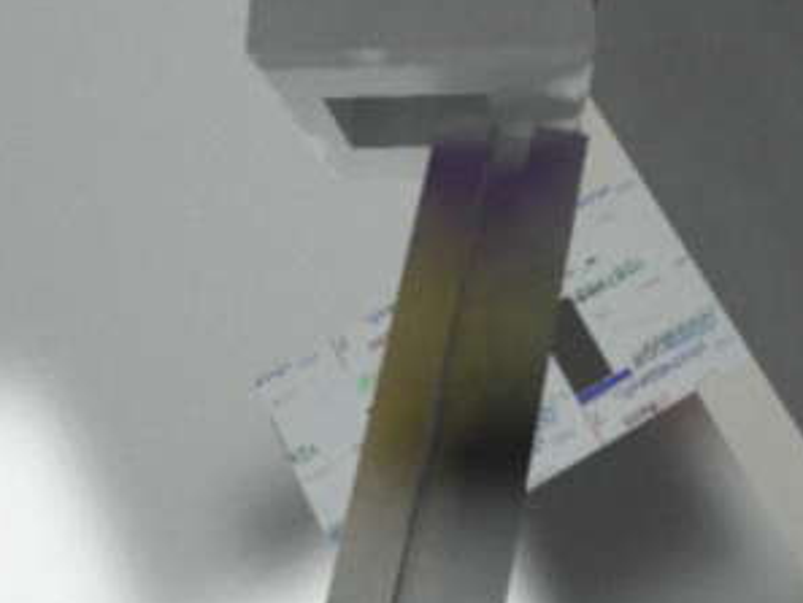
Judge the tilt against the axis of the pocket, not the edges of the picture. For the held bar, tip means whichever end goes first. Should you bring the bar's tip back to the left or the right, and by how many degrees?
The left, 12.0°
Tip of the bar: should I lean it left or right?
Left.
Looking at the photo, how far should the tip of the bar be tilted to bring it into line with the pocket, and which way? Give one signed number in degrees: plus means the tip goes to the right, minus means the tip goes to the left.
-12.0°
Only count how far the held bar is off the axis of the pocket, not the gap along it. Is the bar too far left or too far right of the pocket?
right
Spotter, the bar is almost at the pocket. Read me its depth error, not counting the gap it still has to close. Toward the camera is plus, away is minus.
-2 mm
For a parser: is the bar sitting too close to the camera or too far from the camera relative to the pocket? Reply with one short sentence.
It is too far from the camera.
